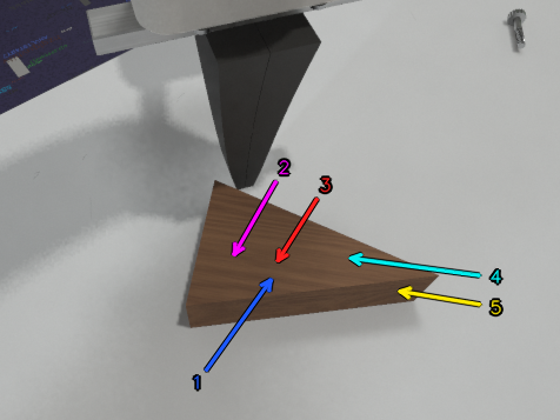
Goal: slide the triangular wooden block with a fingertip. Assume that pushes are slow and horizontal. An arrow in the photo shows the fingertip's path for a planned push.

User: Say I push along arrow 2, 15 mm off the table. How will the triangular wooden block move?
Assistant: It slides, and turns counterclockwise by about 40° (seen from above).
